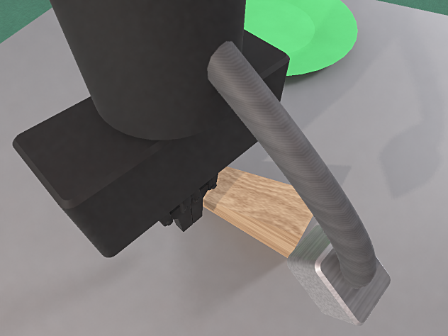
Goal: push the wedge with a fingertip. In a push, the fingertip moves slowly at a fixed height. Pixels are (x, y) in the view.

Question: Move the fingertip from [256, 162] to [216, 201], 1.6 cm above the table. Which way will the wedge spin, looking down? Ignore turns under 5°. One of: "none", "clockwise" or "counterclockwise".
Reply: counterclockwise
